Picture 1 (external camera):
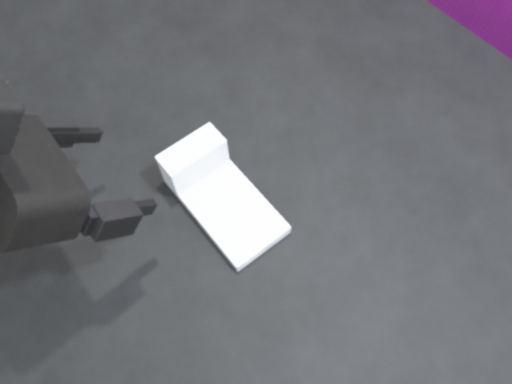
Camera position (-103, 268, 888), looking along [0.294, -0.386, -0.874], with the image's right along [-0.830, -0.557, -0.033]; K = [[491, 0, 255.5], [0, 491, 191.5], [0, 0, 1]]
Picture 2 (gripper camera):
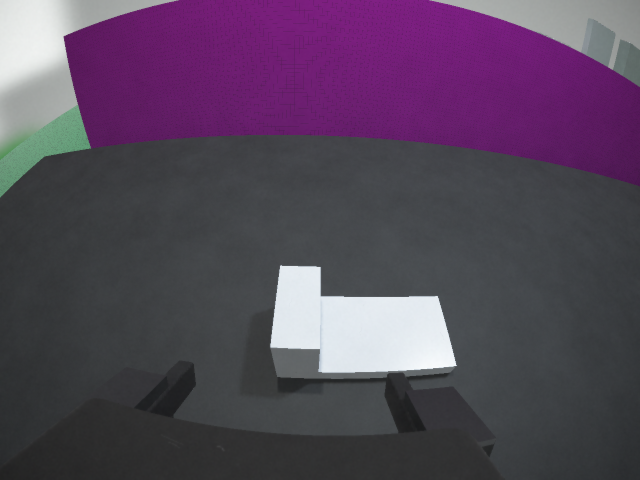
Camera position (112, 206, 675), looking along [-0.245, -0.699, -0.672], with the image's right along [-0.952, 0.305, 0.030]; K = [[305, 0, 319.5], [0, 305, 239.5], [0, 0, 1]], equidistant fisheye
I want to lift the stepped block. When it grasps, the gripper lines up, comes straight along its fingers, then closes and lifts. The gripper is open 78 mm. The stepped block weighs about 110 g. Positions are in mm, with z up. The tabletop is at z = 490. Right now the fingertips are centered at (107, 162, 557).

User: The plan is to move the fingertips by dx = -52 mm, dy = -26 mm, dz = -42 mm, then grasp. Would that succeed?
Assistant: No.

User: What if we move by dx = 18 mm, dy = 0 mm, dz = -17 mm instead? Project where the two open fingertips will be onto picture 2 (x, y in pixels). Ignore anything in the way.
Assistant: (171, 393) and (340, 409)

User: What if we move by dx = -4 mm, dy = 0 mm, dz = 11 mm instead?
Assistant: (197, 361) and (400, 370)
